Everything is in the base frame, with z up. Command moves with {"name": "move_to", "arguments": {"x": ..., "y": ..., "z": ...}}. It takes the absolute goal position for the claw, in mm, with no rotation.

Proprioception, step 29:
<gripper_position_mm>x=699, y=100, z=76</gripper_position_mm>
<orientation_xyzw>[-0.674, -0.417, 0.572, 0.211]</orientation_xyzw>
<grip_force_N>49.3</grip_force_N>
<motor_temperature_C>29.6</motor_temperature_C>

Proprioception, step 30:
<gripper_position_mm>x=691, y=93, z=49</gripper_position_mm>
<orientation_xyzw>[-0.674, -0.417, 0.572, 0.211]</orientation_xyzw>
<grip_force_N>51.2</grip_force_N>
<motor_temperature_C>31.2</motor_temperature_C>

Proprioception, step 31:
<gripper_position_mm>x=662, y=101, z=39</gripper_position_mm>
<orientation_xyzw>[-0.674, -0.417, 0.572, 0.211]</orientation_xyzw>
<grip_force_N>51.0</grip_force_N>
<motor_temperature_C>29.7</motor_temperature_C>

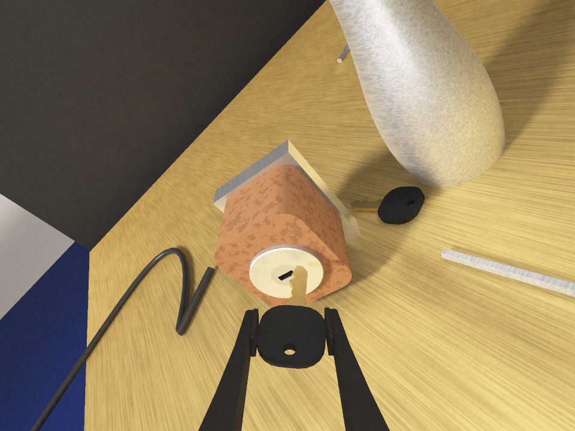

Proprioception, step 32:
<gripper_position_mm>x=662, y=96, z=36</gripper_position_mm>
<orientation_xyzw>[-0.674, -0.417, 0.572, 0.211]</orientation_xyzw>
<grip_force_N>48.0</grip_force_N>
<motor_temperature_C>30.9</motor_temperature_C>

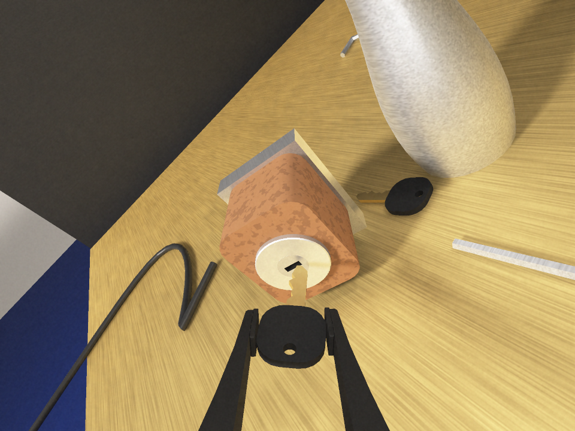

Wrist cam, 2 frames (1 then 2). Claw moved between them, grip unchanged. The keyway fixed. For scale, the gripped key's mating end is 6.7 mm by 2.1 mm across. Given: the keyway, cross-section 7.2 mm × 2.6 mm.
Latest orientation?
[-0.674, -0.417, 0.572, 0.211]
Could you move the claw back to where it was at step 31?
{"name": "move_to", "arguments": {"x": 662, "y": 101, "z": 39}}
